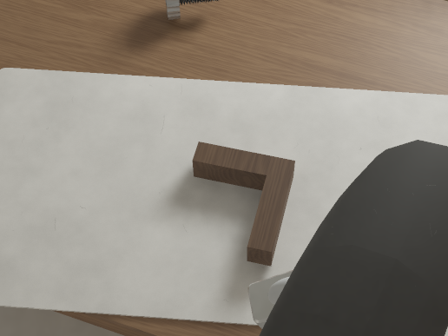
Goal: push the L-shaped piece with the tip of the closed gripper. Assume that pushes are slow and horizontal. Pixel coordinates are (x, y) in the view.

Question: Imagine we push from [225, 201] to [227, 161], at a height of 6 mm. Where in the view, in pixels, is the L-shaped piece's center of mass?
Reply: [254, 191]

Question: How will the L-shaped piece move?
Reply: It slides, and turns clockwise by about 25° (seen from above).
